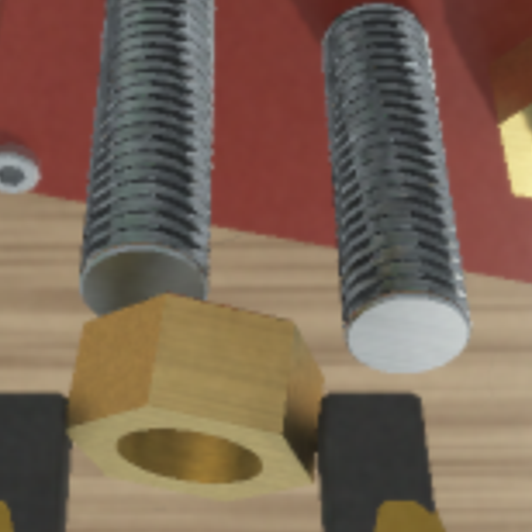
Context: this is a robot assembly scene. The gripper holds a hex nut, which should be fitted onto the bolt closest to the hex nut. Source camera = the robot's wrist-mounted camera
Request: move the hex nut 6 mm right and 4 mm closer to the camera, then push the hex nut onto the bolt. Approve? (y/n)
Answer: No. That move goes the wrong way. Swing the hex nut's tail end 7° right and 15° closer to the camera, pivoting on its leading end. Shift the hex nut 6 mm left and 4 mm closer to the camera. Then push it straight on.

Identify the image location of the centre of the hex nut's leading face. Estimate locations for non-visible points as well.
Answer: (205, 347)

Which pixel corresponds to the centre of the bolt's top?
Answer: (143, 291)

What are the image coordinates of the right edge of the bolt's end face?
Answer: (208, 293)

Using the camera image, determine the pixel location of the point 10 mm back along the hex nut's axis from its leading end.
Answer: (189, 455)

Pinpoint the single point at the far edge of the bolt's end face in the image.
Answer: (142, 332)

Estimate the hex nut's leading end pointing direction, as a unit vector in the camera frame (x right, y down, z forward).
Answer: [0.14, -0.84, 0.53]

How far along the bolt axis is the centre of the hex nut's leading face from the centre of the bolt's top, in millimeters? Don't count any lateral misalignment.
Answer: 3 mm

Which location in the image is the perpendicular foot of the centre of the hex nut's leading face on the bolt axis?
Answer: (141, 317)

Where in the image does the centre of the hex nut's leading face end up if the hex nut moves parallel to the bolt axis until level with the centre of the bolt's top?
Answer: (206, 321)

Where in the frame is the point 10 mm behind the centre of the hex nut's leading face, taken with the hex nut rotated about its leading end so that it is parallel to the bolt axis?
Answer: (203, 442)

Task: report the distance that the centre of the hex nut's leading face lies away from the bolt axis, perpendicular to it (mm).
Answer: 7 mm
